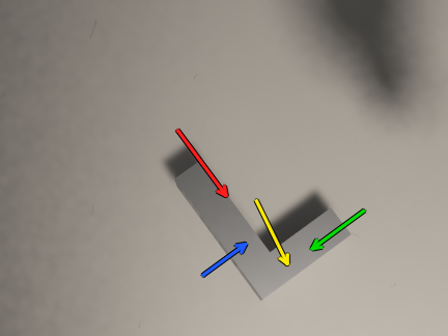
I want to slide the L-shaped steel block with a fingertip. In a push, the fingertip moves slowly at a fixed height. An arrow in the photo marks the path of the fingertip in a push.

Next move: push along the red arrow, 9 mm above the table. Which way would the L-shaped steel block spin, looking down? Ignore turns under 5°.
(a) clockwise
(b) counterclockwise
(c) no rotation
c
